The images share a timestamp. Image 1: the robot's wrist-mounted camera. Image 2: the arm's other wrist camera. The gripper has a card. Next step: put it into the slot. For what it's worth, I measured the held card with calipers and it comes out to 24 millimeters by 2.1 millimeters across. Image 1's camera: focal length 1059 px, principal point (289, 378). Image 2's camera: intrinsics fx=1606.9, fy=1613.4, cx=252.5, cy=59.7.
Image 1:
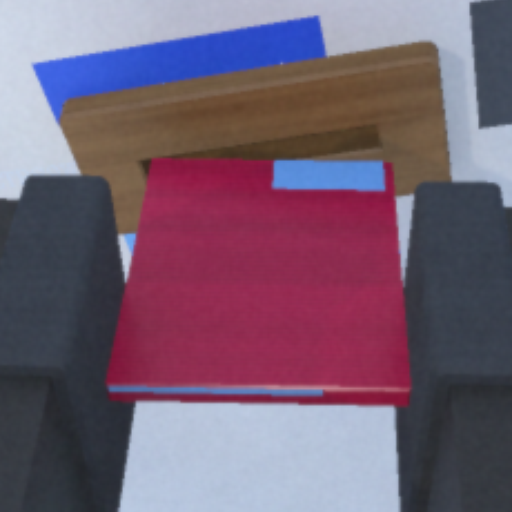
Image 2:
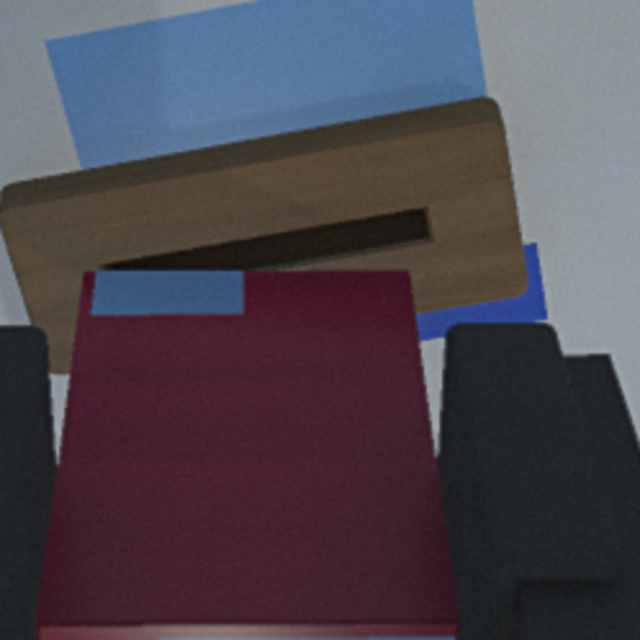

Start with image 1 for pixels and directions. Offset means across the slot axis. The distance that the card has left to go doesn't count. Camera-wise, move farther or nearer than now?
Farther

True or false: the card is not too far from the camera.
True

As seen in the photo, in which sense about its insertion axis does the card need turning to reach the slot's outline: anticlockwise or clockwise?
anticlockwise

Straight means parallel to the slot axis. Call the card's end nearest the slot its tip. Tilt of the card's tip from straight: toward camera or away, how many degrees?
Away, 4°

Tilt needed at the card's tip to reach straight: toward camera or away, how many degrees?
Toward, 4°

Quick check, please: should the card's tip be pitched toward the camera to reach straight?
Yes

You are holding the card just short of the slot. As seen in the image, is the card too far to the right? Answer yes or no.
Yes

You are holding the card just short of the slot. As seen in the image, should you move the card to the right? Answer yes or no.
No

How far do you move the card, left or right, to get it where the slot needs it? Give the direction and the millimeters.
1.4 mm left
